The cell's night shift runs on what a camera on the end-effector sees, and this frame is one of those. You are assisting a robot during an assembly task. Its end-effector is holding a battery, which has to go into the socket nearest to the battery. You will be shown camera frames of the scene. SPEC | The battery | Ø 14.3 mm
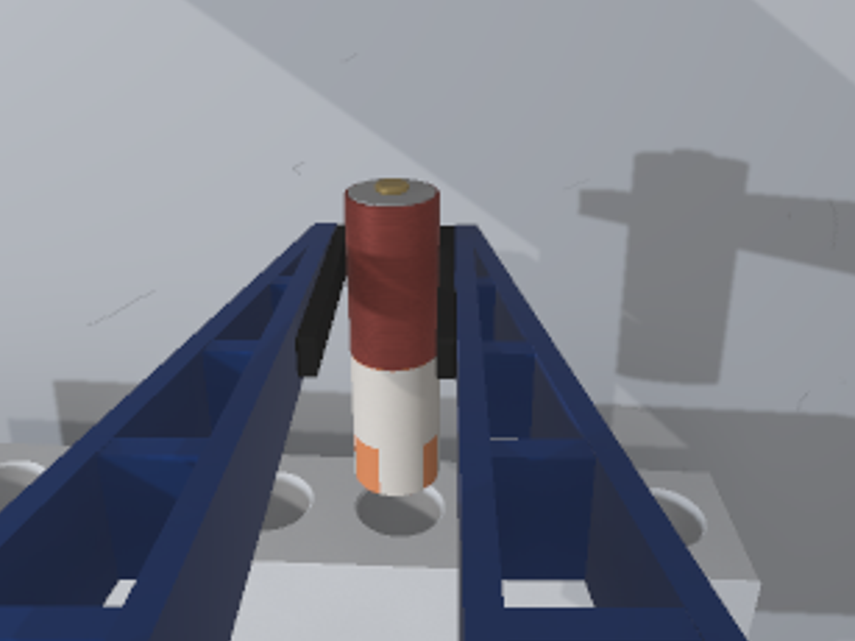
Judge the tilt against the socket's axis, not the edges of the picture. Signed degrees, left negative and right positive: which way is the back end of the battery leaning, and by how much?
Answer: -3°
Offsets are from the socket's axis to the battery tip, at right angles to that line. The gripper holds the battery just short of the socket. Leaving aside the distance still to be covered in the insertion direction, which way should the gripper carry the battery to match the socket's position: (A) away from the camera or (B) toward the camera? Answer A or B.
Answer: A
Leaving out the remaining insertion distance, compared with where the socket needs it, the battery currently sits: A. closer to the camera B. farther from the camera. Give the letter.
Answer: A
